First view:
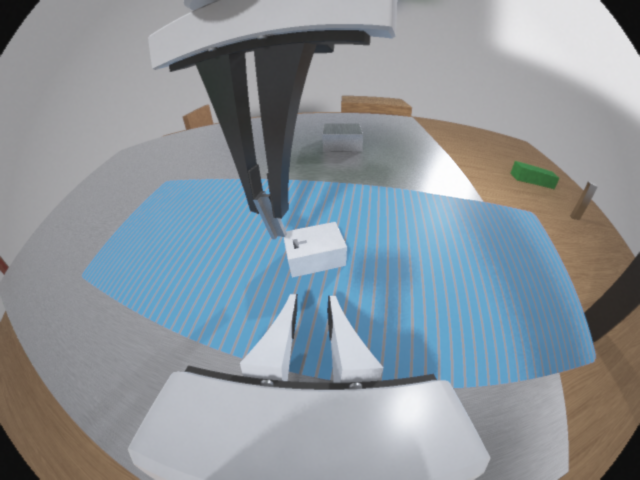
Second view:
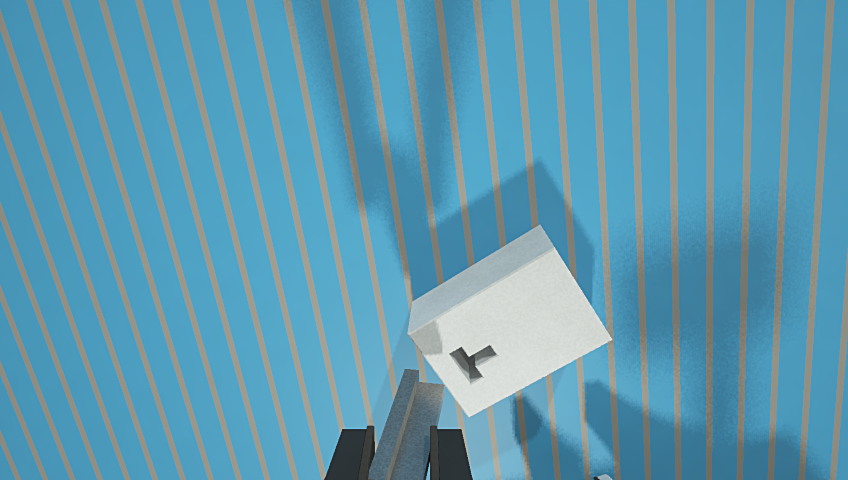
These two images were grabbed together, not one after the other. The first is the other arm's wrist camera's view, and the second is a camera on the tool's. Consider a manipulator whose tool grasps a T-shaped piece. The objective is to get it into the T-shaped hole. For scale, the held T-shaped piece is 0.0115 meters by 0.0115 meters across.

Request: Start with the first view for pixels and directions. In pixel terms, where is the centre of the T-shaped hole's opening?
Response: (299, 242)

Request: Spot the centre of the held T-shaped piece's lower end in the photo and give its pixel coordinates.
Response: (280, 235)

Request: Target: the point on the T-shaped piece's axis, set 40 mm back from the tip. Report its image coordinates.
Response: (264, 197)

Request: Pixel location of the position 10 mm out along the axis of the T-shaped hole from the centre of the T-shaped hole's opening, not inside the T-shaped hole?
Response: (298, 234)

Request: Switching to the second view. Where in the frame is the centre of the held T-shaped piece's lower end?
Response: (424, 387)

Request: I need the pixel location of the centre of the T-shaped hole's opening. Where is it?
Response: (476, 360)

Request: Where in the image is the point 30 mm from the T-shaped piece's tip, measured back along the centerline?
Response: (403, 463)

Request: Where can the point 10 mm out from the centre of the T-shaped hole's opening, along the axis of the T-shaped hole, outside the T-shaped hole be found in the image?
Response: (478, 377)

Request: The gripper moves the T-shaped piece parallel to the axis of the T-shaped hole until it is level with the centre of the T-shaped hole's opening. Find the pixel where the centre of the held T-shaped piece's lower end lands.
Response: (425, 371)

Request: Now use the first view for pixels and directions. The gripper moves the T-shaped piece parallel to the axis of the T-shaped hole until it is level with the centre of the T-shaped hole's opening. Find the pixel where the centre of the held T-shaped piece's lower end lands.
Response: (282, 242)

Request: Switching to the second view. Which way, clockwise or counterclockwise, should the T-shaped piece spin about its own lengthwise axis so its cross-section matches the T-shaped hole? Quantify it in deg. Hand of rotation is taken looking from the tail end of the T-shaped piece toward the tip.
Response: Counterclockwise, 34°

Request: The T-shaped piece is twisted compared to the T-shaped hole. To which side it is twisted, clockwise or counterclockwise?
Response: Clockwise

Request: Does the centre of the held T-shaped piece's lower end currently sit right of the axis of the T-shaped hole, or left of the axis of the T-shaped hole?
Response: Left

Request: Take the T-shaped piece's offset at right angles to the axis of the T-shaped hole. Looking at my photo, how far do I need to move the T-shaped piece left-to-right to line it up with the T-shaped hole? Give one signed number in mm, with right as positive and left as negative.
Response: +15.3 mm

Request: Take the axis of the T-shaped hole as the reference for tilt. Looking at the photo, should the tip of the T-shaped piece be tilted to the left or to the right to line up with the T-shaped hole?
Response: To the left.

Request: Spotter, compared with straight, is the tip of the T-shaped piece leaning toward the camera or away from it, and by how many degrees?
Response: Toward the camera, 4°

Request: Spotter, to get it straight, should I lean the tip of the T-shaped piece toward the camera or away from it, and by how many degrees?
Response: Away from the camera, 4°

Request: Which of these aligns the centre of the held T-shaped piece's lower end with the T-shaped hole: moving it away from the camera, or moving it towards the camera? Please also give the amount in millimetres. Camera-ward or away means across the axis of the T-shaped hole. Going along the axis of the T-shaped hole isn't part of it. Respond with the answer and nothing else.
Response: Towards, 4.0 mm

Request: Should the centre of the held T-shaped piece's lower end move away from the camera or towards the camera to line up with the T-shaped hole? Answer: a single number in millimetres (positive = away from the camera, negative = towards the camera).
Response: -4.0

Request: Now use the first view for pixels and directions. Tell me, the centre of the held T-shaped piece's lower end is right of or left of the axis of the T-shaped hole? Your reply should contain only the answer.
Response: Left

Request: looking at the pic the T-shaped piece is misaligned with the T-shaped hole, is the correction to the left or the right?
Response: to the right
